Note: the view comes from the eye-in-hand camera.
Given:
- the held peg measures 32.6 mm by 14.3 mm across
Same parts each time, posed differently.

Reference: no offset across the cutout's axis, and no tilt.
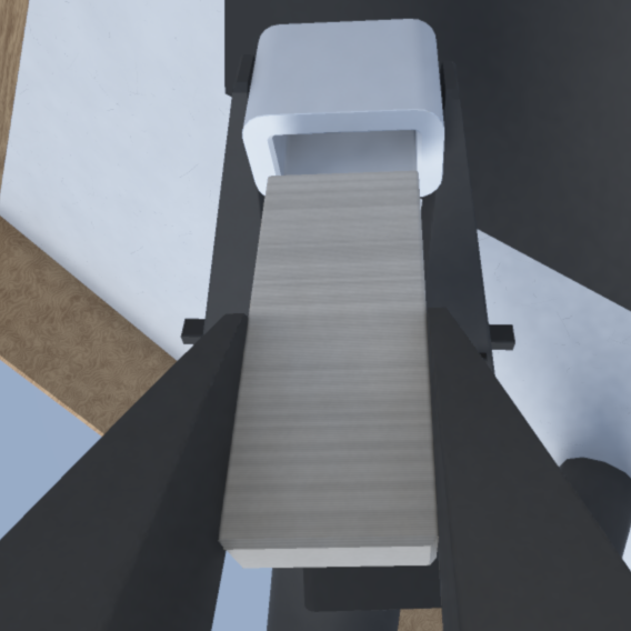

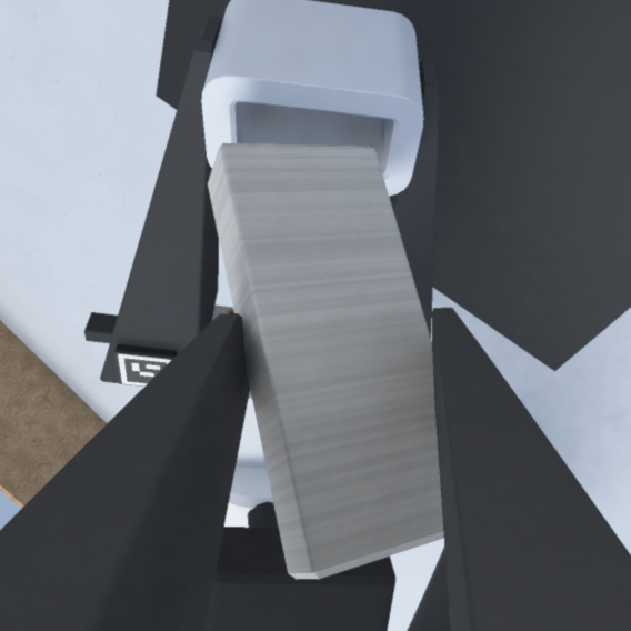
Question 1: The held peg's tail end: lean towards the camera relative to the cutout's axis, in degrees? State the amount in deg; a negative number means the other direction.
-19
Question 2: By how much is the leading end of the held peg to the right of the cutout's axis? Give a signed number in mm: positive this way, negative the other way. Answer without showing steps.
-4.2
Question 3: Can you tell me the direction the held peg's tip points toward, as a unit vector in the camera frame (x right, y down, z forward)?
[-0.26, -0.93, 0.27]

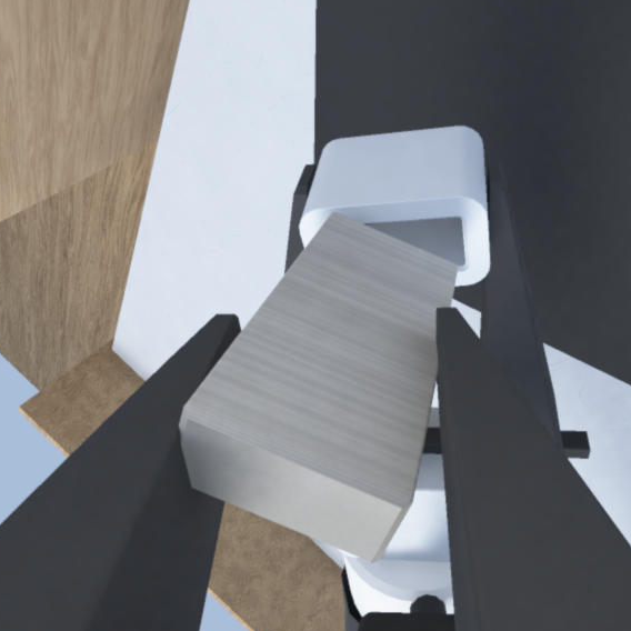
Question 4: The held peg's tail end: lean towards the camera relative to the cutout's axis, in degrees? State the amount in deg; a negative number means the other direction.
14
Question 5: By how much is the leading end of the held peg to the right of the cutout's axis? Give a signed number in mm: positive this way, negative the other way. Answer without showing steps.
-2.1
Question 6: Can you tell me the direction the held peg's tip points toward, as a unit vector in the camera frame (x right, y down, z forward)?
[0.18, -0.48, 0.86]

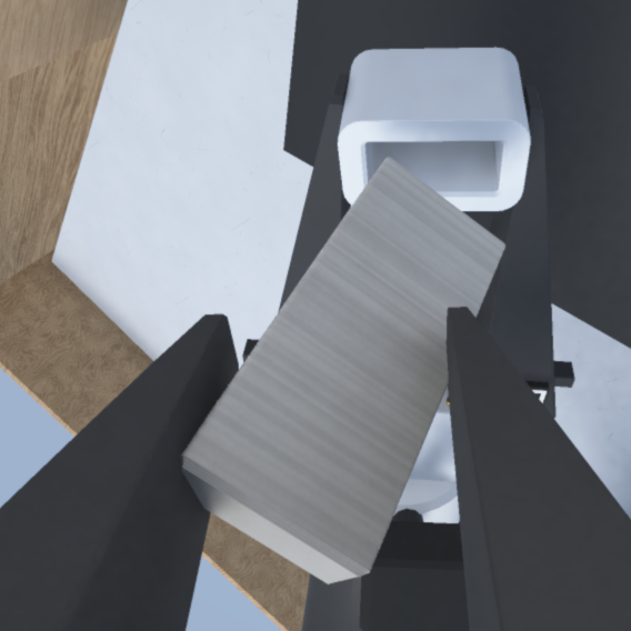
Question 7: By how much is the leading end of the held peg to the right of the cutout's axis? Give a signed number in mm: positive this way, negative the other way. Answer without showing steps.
0.1
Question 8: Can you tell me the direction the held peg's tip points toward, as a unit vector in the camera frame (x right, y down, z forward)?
[0.38, -0.70, 0.60]

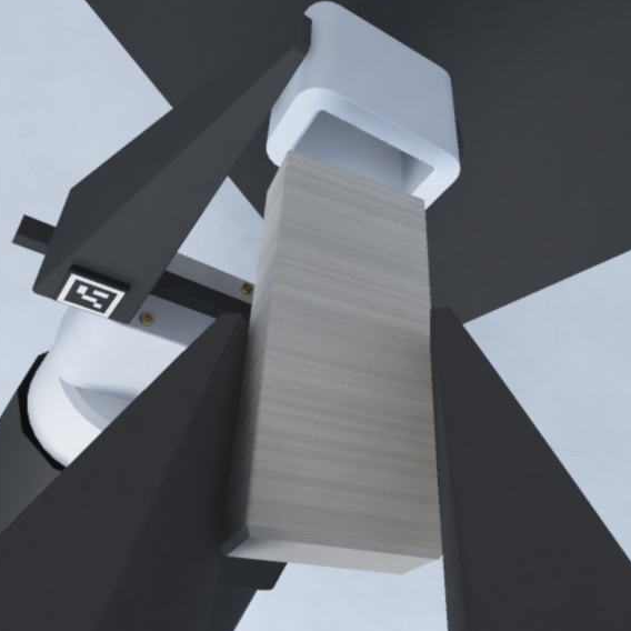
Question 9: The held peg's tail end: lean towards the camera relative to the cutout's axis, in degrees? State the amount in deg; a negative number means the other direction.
0
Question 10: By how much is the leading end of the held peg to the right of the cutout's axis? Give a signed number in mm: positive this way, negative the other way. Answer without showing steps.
-4.2
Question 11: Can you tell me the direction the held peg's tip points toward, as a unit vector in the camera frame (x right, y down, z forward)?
[-0.01, -0.83, 0.56]

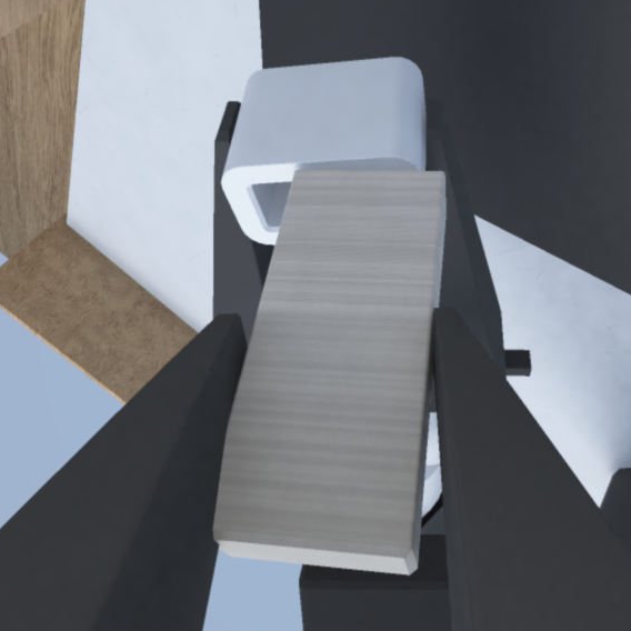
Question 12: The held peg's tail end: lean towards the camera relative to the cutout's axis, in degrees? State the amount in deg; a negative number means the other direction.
-1
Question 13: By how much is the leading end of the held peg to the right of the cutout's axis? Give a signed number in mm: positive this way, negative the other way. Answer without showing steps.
9.9
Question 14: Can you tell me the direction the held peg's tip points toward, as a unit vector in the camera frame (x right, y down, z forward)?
[0.11, -0.84, 0.53]

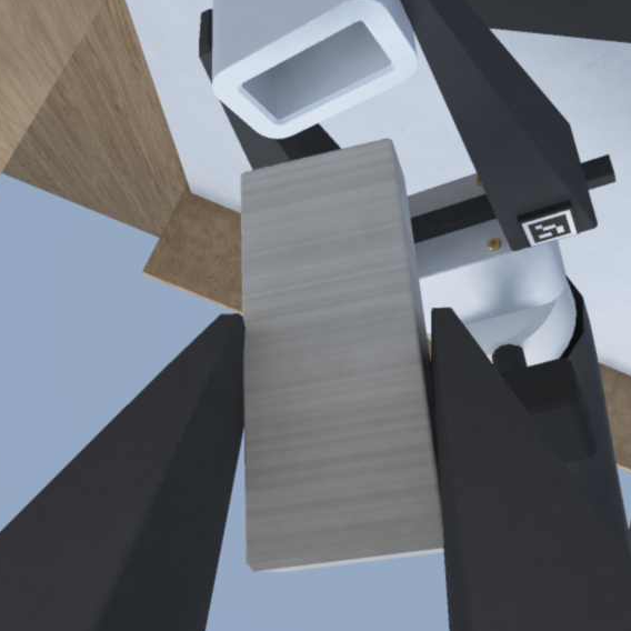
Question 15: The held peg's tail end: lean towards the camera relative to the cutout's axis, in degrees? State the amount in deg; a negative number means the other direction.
0
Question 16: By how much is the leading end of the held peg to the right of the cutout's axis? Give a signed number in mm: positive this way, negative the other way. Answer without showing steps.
0.0
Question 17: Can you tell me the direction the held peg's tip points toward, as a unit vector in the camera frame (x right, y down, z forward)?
[-0.10, -0.91, 0.40]
